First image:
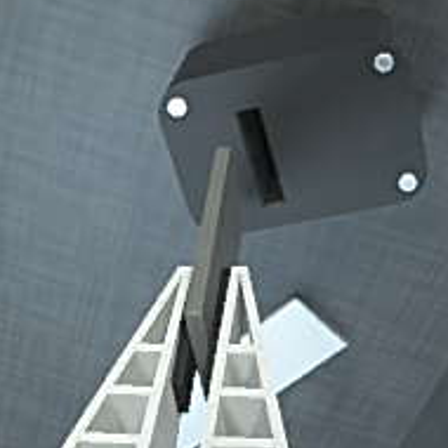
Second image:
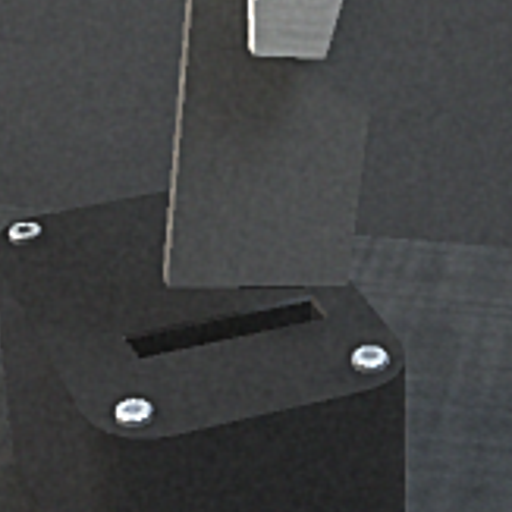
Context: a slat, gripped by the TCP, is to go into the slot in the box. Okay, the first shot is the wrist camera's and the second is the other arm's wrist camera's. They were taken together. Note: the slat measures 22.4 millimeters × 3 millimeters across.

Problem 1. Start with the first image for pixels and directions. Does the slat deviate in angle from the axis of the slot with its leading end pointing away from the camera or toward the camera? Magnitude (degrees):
toward, 7°

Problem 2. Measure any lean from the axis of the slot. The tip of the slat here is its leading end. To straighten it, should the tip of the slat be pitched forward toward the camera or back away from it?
The tip should be pitched back away from the camera.

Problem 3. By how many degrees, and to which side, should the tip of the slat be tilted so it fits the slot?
2° to the right

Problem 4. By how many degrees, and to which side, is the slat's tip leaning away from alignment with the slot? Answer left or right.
2 degrees, left

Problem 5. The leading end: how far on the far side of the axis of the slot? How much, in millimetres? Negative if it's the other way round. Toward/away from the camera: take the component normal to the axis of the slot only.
4.5

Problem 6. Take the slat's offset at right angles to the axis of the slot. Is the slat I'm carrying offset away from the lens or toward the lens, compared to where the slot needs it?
It's offset away from the lens.

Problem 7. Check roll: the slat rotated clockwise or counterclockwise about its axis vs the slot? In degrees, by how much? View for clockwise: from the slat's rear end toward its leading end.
clockwise, 9°

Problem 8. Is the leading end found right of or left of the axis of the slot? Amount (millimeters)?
left, 5.5 mm

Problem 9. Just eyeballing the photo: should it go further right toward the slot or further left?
It should go further right.
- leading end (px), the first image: [230, 189]
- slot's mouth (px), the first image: [261, 158]
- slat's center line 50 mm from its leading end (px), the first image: [205, 347]
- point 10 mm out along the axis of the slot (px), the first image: [257, 177]
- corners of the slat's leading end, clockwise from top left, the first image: [216, 147], [230, 146], [242, 228], [229, 228]
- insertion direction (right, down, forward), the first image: [0.05, -0.45, 0.89]
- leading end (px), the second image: [255, 281]
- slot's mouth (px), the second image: [227, 326]
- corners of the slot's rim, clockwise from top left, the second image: [127, 336], [310, 297], [325, 315], [140, 356]
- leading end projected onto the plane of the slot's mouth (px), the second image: [258, 349]
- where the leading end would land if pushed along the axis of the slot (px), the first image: [234, 170]

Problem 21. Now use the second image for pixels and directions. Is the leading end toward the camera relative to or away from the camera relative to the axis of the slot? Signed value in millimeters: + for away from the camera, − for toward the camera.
-6.1

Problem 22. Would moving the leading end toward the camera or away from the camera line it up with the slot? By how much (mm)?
away, 6.1 mm

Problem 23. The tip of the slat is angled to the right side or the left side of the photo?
It is angled to the left side.
